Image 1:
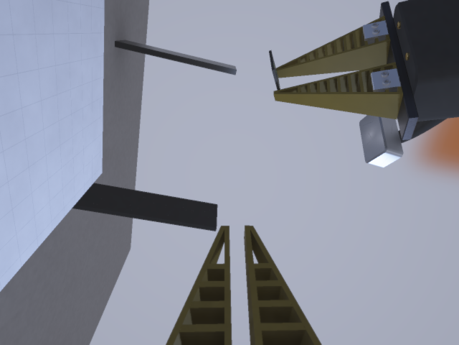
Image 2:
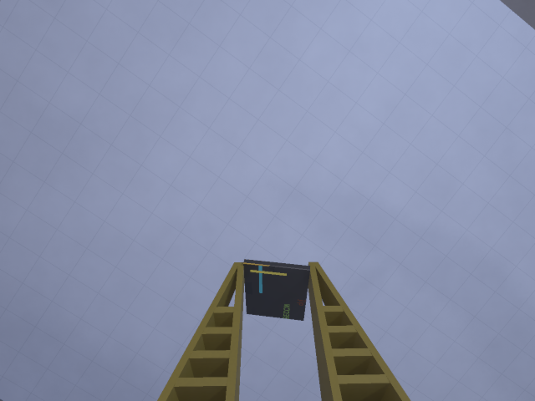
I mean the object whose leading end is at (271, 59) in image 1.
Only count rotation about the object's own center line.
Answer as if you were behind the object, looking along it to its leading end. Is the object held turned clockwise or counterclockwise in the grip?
Clockwise
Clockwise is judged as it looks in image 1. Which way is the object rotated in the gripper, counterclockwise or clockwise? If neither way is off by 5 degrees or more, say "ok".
Counterclockwise
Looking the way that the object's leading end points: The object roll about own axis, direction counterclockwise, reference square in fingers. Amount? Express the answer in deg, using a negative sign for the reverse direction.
-9
